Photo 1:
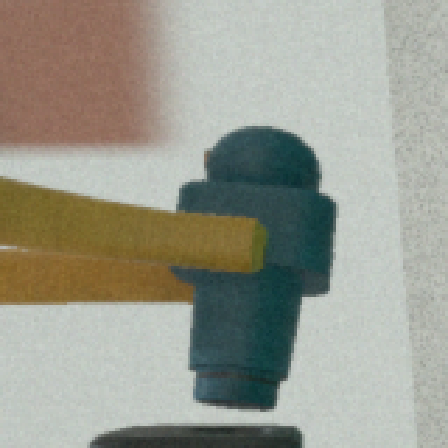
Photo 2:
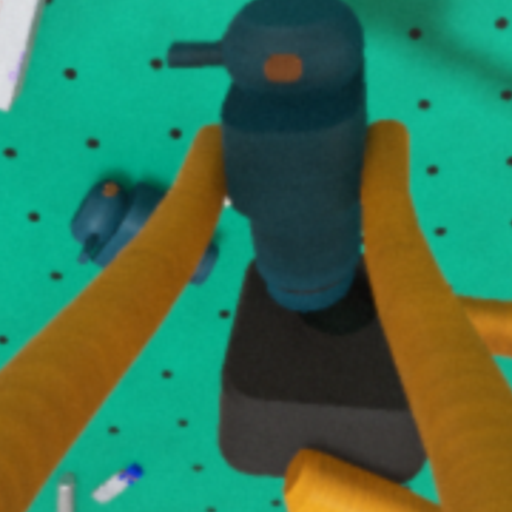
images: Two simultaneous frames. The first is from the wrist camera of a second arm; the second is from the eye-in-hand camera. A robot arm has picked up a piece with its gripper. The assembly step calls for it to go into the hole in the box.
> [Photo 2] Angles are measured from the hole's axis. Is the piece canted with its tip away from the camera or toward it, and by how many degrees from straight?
Tip toward the camera, 6°
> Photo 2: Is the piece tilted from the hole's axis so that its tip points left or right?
Right
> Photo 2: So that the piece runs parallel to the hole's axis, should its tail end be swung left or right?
Right
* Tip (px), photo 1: (234, 405)
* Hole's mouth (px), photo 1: (233, 430)
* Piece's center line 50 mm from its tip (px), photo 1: (265, 162)
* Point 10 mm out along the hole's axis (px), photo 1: (234, 374)
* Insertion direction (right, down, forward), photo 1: [0.00, 0.99, -0.16]
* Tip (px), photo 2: (310, 279)
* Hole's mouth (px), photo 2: (337, 297)
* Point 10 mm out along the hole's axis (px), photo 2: (342, 256)
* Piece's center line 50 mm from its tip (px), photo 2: (293, 30)
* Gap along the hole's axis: 4.3 mm
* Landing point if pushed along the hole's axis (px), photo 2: (309, 296)
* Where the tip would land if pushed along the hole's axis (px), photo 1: (234, 428)
